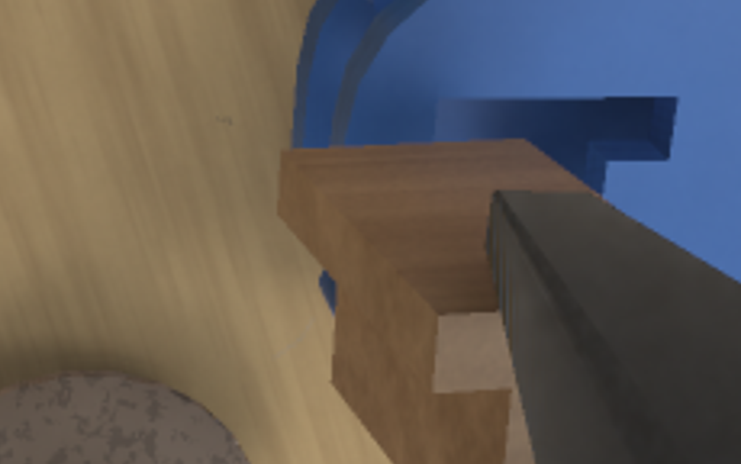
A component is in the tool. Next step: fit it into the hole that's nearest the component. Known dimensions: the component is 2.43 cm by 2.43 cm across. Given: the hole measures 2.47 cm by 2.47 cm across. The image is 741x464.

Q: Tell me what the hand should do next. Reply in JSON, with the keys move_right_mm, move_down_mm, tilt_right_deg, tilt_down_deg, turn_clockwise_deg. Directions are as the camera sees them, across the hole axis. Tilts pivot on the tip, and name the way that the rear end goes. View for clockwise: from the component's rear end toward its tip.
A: {"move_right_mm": 18.0, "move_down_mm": -0.4, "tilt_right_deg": -6, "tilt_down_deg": 3, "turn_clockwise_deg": 0}
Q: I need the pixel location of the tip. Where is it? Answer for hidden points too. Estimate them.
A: (394, 263)
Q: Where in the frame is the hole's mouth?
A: (544, 212)
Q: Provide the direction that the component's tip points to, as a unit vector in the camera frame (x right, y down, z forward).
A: [-0.21, -0.31, 0.93]
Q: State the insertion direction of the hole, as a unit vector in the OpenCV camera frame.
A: [-0.11, -0.37, 0.92]
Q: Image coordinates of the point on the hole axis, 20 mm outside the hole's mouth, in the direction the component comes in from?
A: (613, 298)
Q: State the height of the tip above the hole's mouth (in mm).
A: 9.7 mm
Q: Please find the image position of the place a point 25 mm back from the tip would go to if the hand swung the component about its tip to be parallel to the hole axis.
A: (468, 388)
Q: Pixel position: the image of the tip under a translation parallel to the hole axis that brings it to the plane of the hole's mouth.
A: (370, 223)
